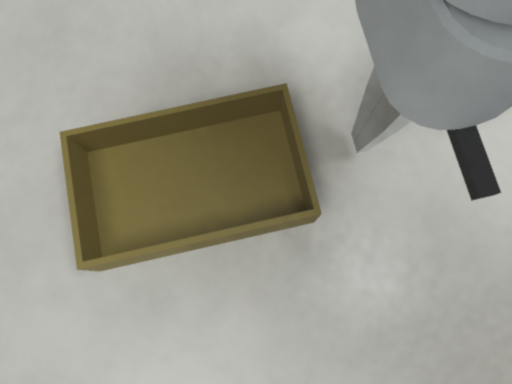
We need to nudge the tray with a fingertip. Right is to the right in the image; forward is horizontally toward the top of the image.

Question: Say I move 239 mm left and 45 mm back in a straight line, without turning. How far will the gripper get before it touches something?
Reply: About 39 mm
